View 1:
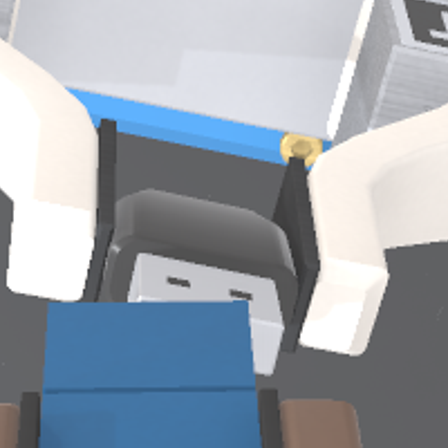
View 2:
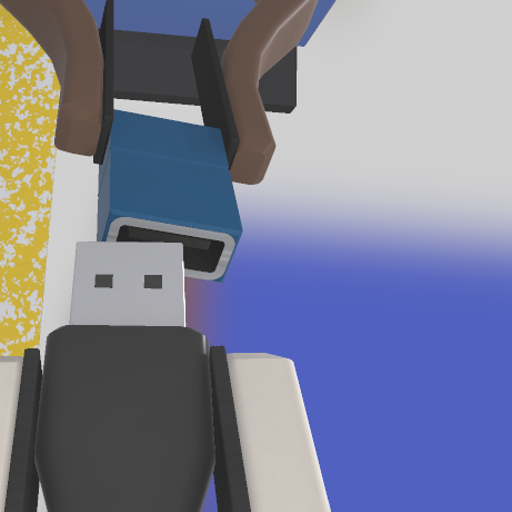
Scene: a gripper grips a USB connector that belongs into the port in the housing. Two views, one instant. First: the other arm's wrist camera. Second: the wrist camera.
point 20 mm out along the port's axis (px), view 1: (147,225)
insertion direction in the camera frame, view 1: [0.03, 0.57, -0.82]
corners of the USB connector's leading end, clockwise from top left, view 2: (76,239), (183,241), (181,265), (78,264)
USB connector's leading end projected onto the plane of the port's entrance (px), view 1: (206,346)
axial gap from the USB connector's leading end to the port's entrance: 1 mm
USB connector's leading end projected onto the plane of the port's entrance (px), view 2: (129,245)
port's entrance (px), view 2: (168,249)
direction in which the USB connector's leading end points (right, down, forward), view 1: [0.04, 0.40, -0.92]
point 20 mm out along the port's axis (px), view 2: (180,383)
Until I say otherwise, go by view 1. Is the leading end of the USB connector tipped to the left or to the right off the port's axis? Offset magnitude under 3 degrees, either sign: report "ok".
ok
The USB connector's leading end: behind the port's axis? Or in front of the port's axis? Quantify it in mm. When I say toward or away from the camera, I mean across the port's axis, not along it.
0 mm
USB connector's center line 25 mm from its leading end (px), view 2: (124,464)
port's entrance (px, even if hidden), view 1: (148,343)
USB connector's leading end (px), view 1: (206,337)
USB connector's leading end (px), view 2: (129,253)
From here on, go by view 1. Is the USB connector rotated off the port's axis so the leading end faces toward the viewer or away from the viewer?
toward
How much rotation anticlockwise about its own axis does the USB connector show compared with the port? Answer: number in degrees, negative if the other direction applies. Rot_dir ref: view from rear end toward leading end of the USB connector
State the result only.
13
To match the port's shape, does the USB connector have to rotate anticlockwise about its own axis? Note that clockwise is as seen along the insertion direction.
no
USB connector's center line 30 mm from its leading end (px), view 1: (194,229)
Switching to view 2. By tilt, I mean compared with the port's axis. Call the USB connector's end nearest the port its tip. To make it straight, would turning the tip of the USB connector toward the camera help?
No
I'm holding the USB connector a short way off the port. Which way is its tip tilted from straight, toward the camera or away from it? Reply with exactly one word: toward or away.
toward
